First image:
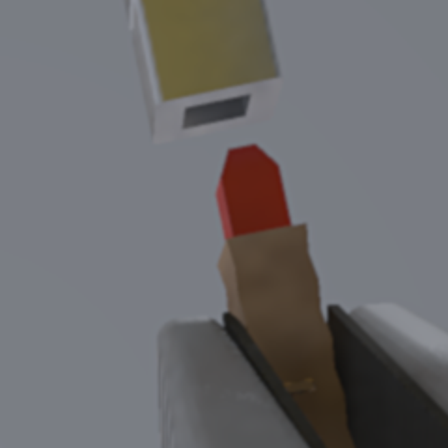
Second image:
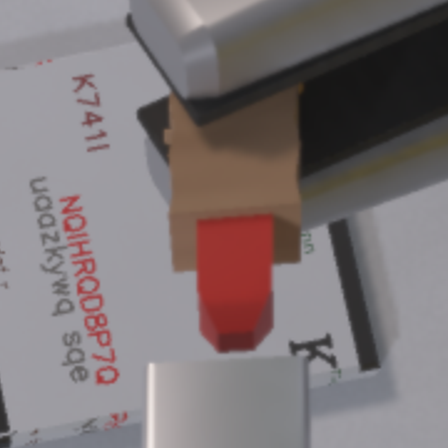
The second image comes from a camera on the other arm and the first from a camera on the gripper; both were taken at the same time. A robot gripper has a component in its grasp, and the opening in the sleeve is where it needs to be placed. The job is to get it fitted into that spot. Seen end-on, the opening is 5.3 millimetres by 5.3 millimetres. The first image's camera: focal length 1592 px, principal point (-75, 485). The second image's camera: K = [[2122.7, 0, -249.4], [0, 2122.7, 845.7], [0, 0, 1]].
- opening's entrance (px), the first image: (215, 112)
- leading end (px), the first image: (240, 150)
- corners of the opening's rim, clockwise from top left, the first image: (184, 107), (251, 93), (245, 116), (181, 129)
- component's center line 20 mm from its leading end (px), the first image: (291, 393)
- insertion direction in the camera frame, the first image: [-0.18, -0.98, 0.13]
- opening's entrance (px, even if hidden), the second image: (225, 404)
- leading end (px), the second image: (236, 342)
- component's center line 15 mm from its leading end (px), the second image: (234, 148)
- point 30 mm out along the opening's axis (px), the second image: (223, 24)
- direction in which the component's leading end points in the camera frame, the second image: [-0.07, 0.93, -0.35]
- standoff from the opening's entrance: 0.0037 m
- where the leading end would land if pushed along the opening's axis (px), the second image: (236, 393)
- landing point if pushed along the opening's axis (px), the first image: (231, 106)
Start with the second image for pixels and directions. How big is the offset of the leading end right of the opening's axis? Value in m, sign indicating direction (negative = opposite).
0.0007
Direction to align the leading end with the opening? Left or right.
left
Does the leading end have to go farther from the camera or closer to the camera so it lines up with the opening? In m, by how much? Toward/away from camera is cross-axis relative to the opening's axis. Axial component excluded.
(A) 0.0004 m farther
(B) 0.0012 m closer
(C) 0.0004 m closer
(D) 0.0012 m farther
D
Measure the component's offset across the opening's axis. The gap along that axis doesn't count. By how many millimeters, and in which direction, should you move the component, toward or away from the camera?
1.2 mm away from the camera
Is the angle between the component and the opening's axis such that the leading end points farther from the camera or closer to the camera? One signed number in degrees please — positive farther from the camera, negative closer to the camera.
0
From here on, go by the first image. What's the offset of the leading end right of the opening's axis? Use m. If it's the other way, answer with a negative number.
0.0013
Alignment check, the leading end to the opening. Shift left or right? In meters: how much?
left, 0.0013 m
